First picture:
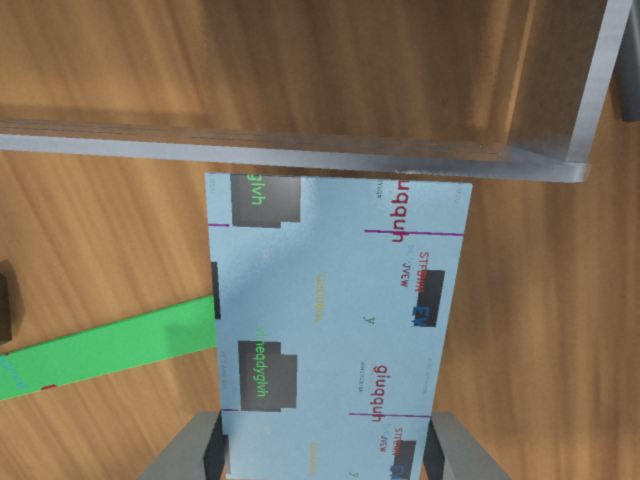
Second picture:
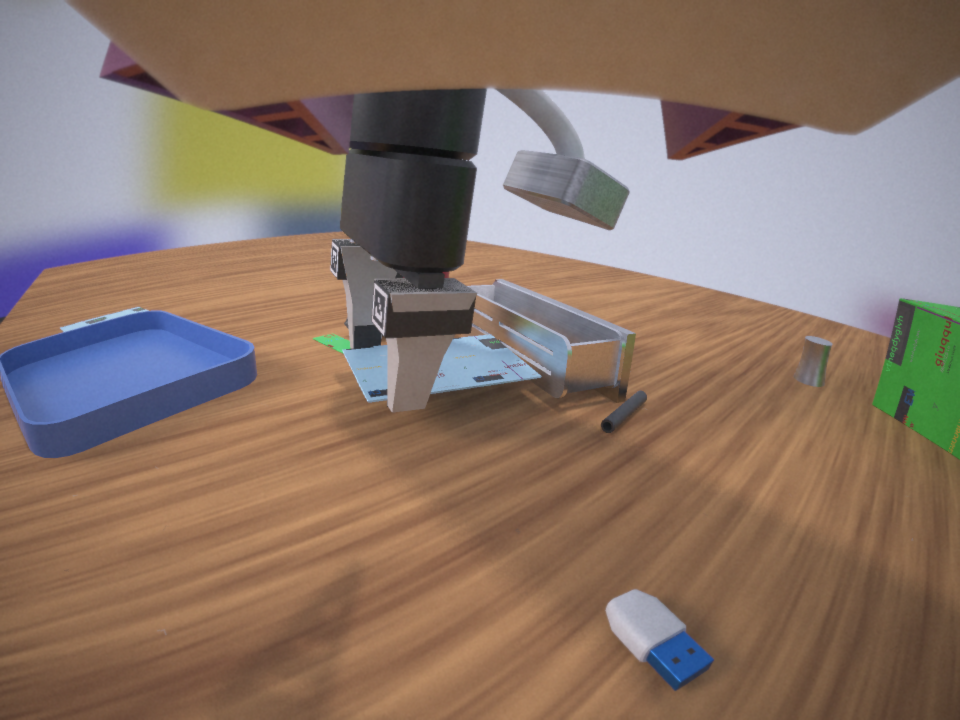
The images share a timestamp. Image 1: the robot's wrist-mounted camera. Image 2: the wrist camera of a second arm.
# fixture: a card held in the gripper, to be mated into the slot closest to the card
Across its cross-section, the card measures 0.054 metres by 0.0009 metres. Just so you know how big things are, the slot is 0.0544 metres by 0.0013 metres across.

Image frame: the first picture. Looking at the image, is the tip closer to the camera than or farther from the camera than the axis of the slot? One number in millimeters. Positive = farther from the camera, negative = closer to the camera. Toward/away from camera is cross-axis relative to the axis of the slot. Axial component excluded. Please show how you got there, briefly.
The first picture: tip at (339, 177), slot at (340, 151)
The second picture: tip at (514, 354), slot at (522, 355)
Let g be the gap along the axis, d the offset away from the first picture's camera, and s the offset to the right in the first picture
s ≈ 0.1 mm
In the first picture it looks 5.1 mm out along the axis: 0.99 g - 0.12 d = 5.1
In the second picture it looks -1.2 mm across the axis (down is positive): 0.91 d + 0.42 s = -1.2
Solving: g = 5.0 mm, d = -1.4 mm
So: -1.4
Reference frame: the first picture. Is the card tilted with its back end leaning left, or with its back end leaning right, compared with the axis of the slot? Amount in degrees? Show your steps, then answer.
Tip at (339, 177)
50 mm back along its center line: (328, 377)
If it were straight, that would be at (328, 377)
The difference has a component of 0.0 px left
At about 4.02 px/mm, that's 0.0 / 4.02 = 0.0 mm
Its back end leans asin(0.0 / 50) = 0° that way
So: 0°
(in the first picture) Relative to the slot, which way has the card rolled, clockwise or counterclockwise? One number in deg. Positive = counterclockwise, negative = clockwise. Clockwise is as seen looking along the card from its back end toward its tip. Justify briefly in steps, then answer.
Across its tip, its midline runs from (212, 172) to (465, 183)
Matched to the slot, that would run from (216, 170) to (469, 185)
So it's rolled about 6° clockwise
So: -6
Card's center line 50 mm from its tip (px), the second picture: (425, 364)
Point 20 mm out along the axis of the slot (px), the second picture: (489, 359)
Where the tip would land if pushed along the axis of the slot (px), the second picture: (522, 353)
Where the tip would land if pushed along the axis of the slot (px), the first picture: (340, 152)
